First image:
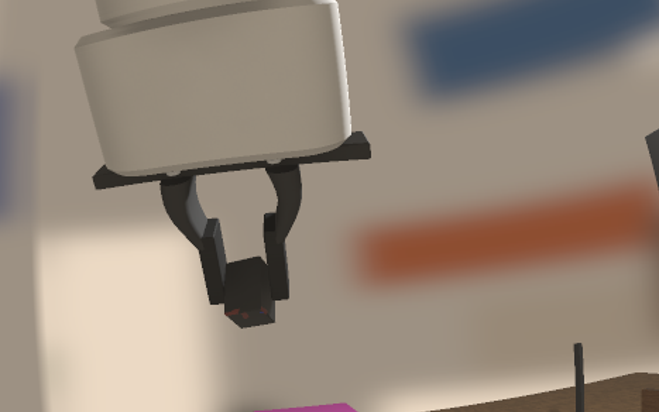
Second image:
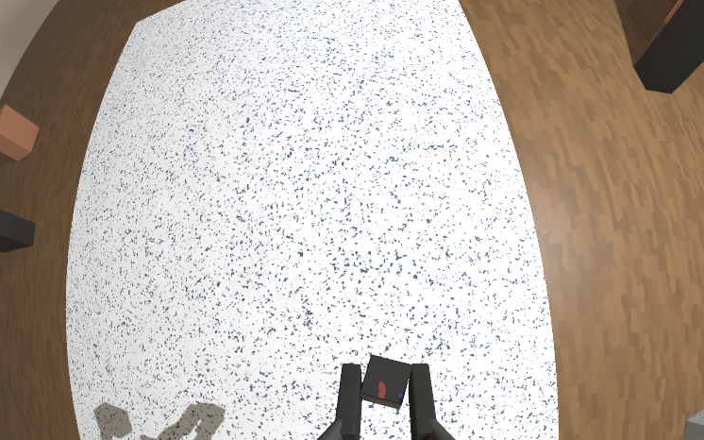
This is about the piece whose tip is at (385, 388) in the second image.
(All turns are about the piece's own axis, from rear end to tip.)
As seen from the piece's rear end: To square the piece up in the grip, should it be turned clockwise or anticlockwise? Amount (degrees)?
Anticlockwise, 15 deg
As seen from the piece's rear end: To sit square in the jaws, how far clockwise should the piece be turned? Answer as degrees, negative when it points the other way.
-15
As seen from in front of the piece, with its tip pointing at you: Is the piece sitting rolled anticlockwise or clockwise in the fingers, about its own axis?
Anticlockwise
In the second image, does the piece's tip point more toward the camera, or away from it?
Away
